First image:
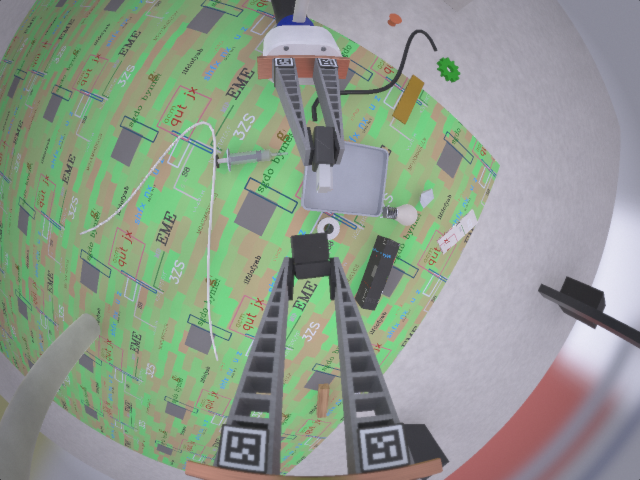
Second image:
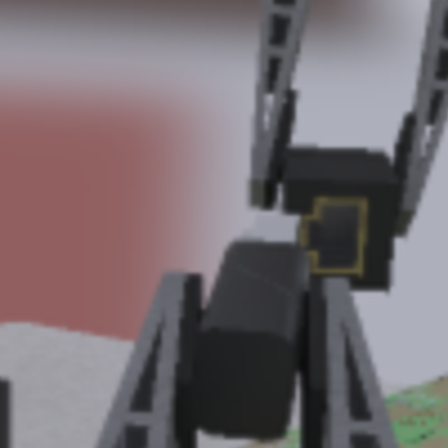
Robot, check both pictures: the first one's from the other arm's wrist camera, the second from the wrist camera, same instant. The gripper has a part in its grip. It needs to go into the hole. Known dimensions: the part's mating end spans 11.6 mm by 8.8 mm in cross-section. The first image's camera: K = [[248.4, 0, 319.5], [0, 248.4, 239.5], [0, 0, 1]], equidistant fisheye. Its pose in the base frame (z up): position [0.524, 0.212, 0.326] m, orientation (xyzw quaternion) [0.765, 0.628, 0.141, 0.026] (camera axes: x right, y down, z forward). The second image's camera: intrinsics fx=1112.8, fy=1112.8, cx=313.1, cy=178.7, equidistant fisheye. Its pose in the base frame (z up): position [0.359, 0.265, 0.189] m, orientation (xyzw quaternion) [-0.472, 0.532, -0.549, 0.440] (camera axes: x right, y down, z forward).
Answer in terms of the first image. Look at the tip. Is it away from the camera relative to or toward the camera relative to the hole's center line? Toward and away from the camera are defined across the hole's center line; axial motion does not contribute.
toward
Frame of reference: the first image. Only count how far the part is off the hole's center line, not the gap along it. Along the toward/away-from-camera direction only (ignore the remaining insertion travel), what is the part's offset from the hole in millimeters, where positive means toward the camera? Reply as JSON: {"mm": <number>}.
{"mm": 4.6}
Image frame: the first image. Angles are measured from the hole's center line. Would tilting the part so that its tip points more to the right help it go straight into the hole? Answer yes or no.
yes
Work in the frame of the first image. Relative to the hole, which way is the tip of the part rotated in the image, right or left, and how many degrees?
Left, 4.8 degrees
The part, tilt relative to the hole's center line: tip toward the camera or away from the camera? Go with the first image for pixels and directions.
toward
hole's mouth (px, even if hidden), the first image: (307, 234)
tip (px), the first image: (323, 189)
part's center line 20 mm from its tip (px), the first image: (322, 160)
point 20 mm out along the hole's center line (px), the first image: (304, 203)
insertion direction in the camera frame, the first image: [0.10, 0.99, -0.02]
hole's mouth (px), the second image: (338, 236)
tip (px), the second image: (276, 246)
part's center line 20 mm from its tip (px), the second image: (262, 306)
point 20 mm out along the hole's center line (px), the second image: (345, 275)
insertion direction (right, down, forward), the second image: [-0.04, -0.27, 0.96]
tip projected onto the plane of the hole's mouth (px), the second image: (276, 199)
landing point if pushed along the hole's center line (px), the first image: (328, 232)
